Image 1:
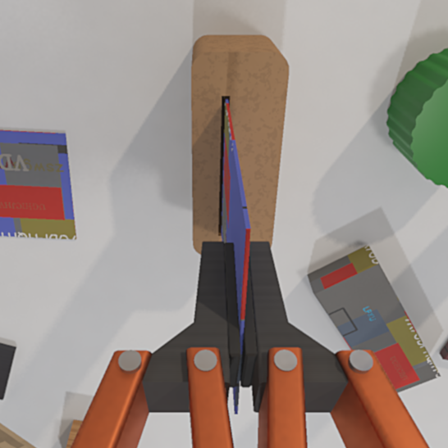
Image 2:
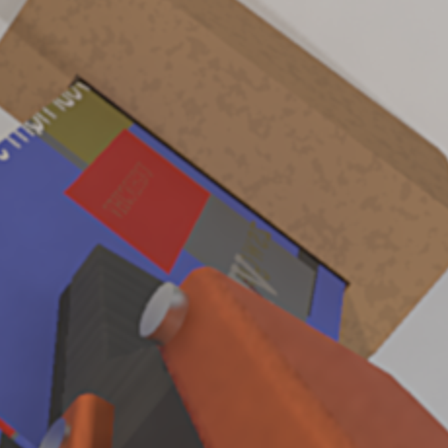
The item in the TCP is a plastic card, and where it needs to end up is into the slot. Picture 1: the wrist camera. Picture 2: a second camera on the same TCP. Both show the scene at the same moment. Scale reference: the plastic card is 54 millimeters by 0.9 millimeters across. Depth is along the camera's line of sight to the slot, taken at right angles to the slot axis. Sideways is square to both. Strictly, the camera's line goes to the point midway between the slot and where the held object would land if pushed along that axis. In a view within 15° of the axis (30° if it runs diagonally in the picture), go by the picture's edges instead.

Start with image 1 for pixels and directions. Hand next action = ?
It's lined up and straight, so push it straight in.
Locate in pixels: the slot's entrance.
(223, 172)
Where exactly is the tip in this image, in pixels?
(224, 172)
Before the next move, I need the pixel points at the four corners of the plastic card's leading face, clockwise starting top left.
(225, 103), (227, 103), (223, 231), (221, 231)
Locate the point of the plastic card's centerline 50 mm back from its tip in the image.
(232, 245)
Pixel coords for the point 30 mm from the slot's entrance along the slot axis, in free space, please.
(227, 210)
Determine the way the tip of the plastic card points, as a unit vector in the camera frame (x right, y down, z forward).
[0.00, -0.54, 0.84]
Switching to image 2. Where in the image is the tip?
(208, 182)
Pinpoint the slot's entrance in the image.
(206, 183)
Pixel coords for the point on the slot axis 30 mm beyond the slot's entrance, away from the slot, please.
(170, 246)
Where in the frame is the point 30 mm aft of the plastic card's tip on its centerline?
(172, 247)
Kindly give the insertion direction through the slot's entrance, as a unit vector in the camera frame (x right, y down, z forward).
[0.24, -0.14, 0.96]
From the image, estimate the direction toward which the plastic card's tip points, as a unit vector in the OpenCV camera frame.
[0.24, -0.14, 0.96]
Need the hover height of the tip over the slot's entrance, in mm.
0.3 mm
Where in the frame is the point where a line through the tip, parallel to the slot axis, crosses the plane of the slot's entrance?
(208, 182)
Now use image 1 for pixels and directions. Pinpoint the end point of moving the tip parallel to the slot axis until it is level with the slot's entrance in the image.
(224, 172)
